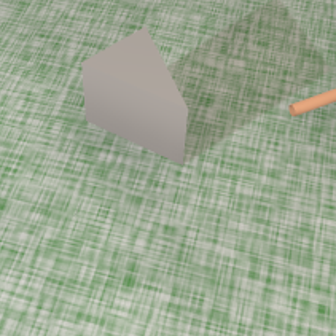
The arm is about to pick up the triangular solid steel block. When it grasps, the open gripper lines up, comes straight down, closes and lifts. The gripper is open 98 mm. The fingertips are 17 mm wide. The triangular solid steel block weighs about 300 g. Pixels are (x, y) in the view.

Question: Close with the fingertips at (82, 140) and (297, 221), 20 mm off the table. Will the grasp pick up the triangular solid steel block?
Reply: No.
